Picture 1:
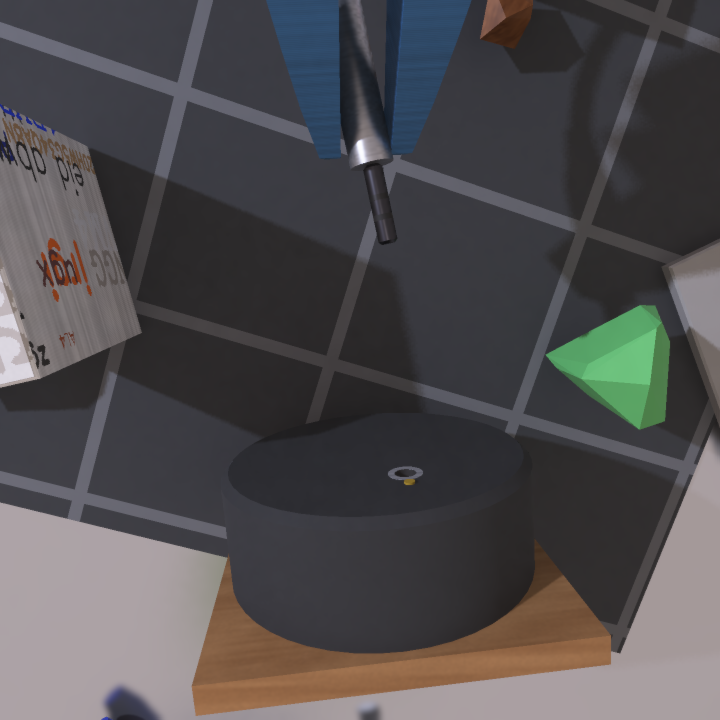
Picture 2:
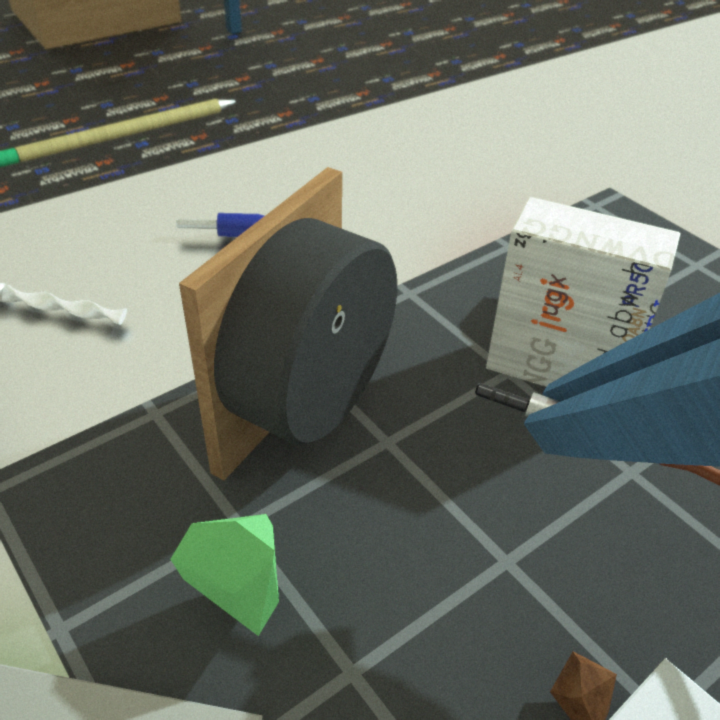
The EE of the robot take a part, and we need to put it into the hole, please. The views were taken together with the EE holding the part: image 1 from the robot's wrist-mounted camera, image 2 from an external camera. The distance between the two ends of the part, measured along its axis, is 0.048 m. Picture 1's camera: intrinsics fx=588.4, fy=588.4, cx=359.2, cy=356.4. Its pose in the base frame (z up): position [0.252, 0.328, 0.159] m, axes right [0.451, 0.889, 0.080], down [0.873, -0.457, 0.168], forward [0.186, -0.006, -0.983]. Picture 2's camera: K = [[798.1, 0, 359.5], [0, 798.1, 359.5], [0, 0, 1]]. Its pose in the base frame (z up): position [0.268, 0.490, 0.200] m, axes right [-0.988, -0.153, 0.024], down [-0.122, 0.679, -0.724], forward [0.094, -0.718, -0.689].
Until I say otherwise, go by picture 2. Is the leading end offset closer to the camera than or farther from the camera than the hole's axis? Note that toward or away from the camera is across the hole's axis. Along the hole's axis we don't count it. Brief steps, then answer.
Picture 2: leading end at [476, 388], hole at [338, 322]
Picture 1: leading end at [388, 243], hole at [405, 473]
Let g be the gap along the axis, d the offset away from picture 2's camera, and s the offset downward in picture 2
s ≈ 1.8 mm
In picture 2 it looks 39.8 mm out along the axis: 0.91 g + 0.4 d = 39.8
In picture 1 it looks -0.4 mm across the axis (right is positive): -0.78 d + 0.62 s = -0.4
Solving: g = 42.9 mm, d = 1.9 mm
So: farther
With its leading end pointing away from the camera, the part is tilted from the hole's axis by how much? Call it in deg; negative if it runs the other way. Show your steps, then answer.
If it were straight, the part would be seen about 77° from end-on
It's seen about 85° from end-on
Its rear end leans 85 - 77 = 8° farther from the camera, so its leading end points closer to the camera
So: -8
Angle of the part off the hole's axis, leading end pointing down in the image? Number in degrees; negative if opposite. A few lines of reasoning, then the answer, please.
Leading end at [476, 388]
10 mm back along its center line: [513, 401]
If it were straight, that would be at [512, 403]
The difference has a component of 2.6 px up in the image
At about 3.9 px/mm, that's 2.6 / 3.9 = 0.7 mm
Its rear end leans asin(0.7 / 10) = 4° that way, so its leading end points down in the image
So: 4
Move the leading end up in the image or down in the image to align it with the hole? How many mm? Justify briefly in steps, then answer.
Leading end at [476, 388], hole at [338, 322]
Gap along the axis ≈ 42.6 mm
Pushed straight in, it lands at [338, 329]
Its miss has a component of 6.4 px down in the image
Scale that way ≈ 3.59 px/mm
Offset = 6.4 / 3.59 = 1.8 mm
So: up, 1.8 mm
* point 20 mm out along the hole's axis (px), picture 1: [398, 369]
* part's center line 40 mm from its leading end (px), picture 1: [339, 11]
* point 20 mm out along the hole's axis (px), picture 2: [401, 348]
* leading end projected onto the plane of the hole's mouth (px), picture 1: [402, 468]
